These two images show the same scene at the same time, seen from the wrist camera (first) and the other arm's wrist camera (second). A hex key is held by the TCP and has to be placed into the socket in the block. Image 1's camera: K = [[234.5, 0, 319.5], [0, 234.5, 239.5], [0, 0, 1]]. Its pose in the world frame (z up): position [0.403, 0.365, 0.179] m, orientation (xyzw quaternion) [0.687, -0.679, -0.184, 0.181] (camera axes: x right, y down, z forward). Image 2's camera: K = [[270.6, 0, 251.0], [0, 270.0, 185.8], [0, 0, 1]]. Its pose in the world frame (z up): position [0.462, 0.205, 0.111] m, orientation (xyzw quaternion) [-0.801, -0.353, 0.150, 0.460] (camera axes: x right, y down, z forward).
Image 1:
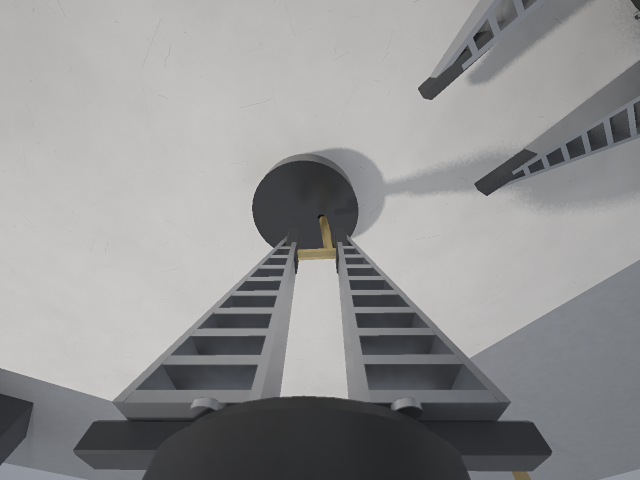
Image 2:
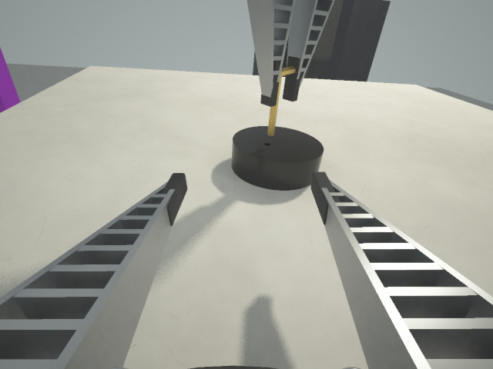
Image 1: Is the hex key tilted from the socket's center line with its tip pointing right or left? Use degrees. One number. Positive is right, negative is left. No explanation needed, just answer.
-4
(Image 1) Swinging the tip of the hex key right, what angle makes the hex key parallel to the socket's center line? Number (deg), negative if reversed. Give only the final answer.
4
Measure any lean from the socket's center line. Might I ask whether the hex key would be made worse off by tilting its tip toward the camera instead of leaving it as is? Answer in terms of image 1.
No
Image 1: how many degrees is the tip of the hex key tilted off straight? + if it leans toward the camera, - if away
-3°
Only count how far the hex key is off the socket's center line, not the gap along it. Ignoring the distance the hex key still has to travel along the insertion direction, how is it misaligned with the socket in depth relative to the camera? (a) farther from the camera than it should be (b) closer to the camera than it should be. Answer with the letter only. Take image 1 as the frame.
b
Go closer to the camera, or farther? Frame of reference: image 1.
Farther.
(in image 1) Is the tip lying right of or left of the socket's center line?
right
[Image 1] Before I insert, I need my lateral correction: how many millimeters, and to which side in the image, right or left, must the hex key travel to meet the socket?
1.3 mm, left
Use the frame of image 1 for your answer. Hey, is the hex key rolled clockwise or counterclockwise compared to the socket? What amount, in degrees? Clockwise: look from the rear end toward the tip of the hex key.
Unclear from this view: probably between 24° clockwise and 10° counterclockwise. A closer look or another angle would help.
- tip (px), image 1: [323, 219]
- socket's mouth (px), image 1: [321, 217]
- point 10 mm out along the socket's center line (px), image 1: [321, 223]
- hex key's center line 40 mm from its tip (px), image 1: [329, 247]
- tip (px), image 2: [270, 134]
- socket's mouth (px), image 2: [267, 144]
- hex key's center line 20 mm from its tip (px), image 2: [273, 110]
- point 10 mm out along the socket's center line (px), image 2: [268, 132]
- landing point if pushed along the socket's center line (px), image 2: [269, 146]
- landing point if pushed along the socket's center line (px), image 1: [323, 213]
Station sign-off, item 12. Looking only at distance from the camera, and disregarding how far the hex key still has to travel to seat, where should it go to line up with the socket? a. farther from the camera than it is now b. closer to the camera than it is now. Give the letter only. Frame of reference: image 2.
a
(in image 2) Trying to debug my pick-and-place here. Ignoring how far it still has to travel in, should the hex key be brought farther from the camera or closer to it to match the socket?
Farther
